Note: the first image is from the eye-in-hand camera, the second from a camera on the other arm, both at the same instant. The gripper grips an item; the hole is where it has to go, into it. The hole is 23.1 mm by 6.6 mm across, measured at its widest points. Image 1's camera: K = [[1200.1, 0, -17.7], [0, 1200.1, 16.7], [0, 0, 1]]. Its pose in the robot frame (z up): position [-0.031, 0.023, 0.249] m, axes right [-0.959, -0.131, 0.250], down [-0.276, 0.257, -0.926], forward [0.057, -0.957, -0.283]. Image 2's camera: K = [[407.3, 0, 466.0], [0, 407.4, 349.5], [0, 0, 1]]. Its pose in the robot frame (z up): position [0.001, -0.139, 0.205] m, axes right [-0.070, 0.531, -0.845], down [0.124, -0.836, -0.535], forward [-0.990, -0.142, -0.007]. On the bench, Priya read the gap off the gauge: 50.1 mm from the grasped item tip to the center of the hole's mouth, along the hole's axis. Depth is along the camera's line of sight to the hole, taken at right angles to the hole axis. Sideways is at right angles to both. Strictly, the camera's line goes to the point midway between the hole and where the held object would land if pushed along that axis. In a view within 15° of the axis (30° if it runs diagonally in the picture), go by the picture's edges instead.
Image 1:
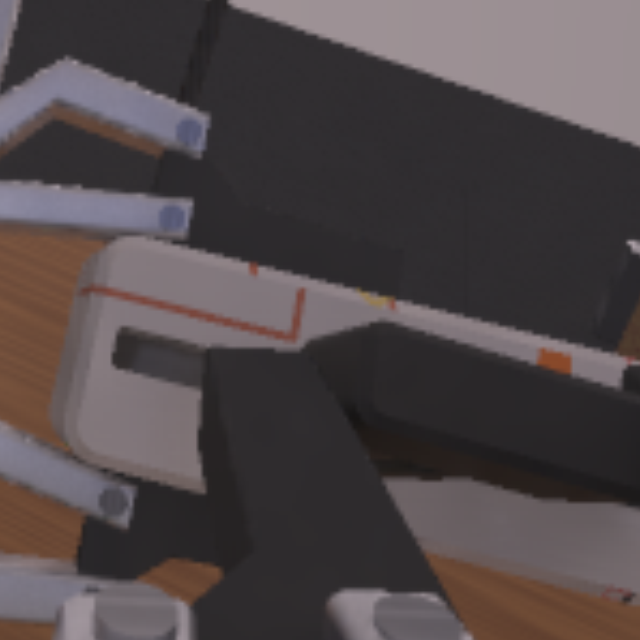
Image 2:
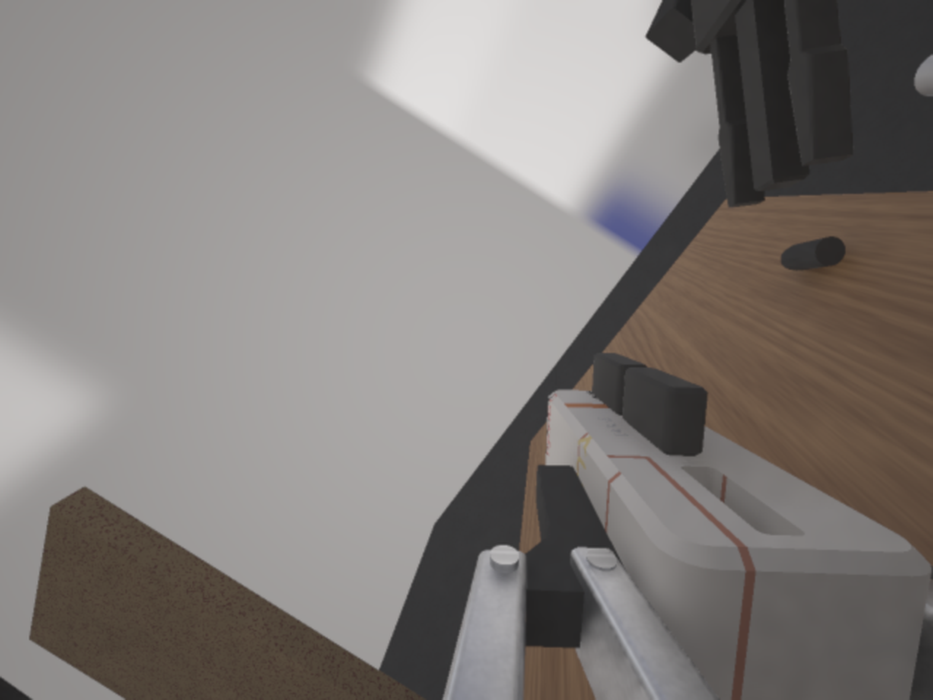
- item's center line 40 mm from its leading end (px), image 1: [488, 412]
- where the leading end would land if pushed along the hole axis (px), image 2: [748, 483]

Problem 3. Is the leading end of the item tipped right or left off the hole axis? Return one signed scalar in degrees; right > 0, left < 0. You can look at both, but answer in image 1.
-8.2

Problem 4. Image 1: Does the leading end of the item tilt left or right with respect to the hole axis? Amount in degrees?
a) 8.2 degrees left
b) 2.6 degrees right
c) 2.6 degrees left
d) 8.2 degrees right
a

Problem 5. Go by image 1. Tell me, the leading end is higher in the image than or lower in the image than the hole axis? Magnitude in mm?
lower, 6.3 mm

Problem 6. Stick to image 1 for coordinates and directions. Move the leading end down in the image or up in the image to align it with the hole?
up
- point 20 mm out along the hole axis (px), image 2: [745, 375]
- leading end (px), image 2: [781, 185]
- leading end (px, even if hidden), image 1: [295, 430]
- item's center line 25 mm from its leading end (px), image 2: [764, 28]

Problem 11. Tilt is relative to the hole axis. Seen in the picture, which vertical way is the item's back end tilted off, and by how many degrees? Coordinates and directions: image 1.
Up, 6.0°

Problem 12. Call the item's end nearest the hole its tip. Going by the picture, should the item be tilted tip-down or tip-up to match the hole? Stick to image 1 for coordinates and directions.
tip-up
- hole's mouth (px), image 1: [186, 364]
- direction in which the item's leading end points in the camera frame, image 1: [-0.16, 0.35, 0.92]

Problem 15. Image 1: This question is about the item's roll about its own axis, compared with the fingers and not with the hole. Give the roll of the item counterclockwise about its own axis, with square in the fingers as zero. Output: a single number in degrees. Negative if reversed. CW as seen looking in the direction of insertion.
-12.2
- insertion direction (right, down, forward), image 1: [-0.02, 0.26, 0.97]
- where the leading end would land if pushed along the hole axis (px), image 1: [208, 406]
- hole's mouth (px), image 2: [733, 495]
